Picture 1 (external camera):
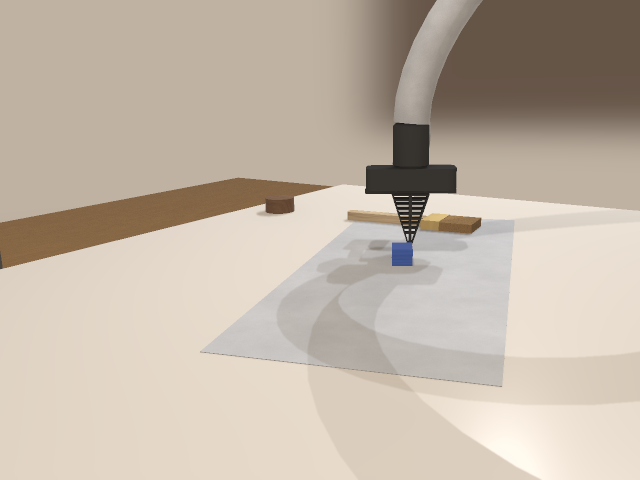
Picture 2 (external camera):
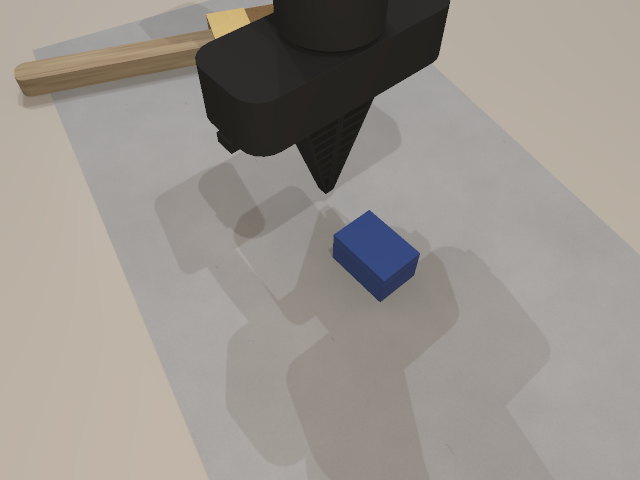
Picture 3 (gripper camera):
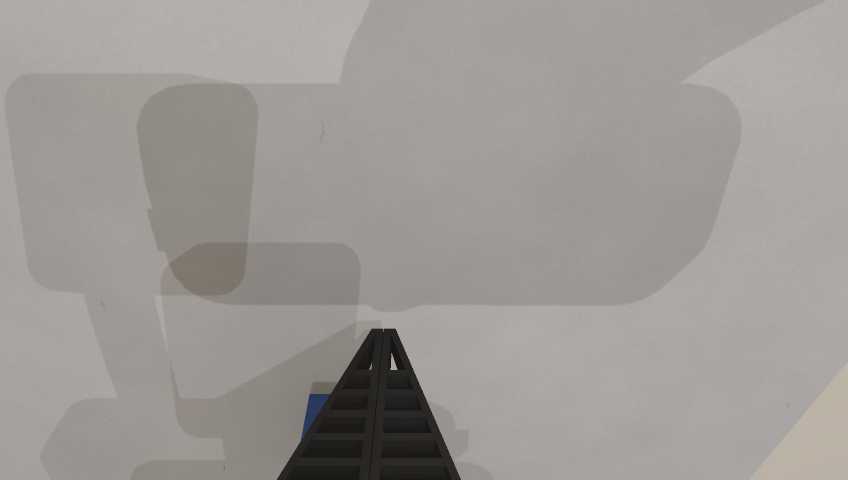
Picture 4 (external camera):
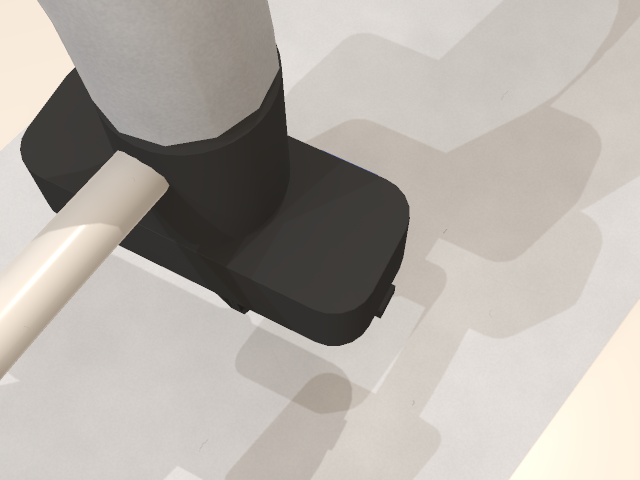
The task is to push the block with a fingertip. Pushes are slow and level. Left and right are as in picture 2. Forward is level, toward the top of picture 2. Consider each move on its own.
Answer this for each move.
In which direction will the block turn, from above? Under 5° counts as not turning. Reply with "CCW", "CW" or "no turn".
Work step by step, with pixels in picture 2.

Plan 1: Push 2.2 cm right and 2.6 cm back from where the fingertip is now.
Center of mass: [374, 255]
Path: [326, 188] to [372, 228]
Looking along the push, its line passes 1.0 cm left of the center of mass.
Pushing on the left turns it clockwise.
Answer: CW

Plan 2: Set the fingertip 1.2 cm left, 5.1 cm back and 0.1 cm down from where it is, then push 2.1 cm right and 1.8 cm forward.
Center of mass: [374, 255]
Path: [301, 272] to [346, 240]
Looking along the push, its line passes 1.5 cm left of the center of mass.
Pushing on the left turns it clockwise.
Answer: CW

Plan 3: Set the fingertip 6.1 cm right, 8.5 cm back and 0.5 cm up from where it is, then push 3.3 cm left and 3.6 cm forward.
Center of mass: [374, 255]
Path: [474, 334] to [389, 261]
The line of the push goes through the center of mass.
That leaves almost no lever to turn it.
Answer: no turn
